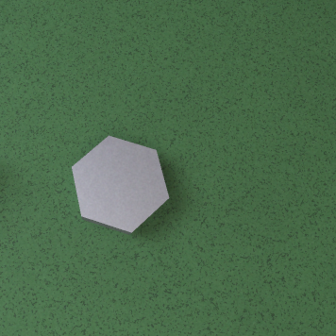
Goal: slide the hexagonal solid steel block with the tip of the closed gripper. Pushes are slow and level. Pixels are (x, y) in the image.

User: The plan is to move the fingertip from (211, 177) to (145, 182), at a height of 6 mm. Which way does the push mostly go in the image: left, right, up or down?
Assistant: left

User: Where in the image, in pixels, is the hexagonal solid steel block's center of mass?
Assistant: (119, 185)

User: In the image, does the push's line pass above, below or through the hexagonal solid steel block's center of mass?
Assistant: Through it

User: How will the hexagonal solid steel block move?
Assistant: It slides along with almost no turn.
